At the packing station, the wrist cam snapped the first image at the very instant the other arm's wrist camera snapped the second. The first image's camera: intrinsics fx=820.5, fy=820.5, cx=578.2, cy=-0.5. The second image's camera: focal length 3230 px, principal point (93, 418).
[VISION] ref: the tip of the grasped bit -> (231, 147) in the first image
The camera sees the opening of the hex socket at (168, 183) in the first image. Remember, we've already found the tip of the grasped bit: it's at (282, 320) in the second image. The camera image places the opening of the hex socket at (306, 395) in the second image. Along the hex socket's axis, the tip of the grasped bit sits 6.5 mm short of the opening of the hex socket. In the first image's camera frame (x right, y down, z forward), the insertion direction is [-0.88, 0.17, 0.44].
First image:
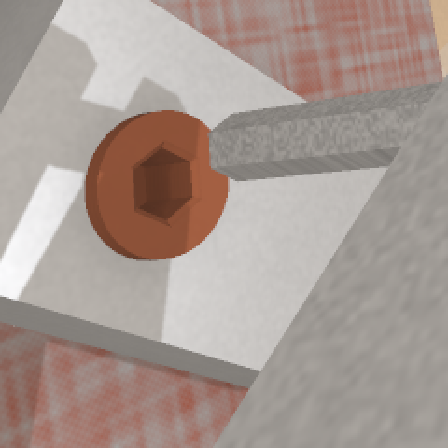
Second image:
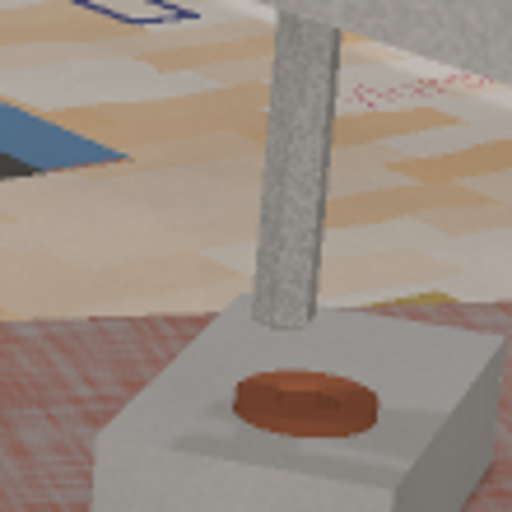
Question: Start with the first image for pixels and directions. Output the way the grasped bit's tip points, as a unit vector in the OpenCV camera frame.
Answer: [-0.88, 0.17, 0.44]
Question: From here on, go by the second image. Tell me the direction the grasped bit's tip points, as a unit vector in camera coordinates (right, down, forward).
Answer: [-0.06, 0.93, 0.36]
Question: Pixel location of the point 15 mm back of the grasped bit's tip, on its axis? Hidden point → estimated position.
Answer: (297, 158)
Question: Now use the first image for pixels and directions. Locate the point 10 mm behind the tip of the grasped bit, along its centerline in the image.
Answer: (317, 136)
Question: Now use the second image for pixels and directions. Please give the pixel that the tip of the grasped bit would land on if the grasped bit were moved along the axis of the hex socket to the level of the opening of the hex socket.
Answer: (277, 389)
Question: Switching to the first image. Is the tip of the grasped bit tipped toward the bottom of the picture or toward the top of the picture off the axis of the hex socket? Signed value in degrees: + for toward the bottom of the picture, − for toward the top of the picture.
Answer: 0
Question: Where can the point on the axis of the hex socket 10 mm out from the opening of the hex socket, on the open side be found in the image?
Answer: (248, 174)
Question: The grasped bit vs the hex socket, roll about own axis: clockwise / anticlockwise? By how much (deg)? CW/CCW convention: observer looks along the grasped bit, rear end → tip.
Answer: Clockwise, 1°
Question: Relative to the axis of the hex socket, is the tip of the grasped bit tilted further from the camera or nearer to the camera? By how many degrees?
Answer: 0°
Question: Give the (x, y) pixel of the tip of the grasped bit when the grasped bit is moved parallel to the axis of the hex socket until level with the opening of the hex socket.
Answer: (181, 154)
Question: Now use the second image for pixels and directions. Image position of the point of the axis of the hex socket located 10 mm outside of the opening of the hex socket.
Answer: (316, 289)
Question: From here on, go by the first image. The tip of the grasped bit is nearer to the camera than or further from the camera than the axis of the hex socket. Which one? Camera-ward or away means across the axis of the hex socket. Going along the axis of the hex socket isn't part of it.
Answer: Further
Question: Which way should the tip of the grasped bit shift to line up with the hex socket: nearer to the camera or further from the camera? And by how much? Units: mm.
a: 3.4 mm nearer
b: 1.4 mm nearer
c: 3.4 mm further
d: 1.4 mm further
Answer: b
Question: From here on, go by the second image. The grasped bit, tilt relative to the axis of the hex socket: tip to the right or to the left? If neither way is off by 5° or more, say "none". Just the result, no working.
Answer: none
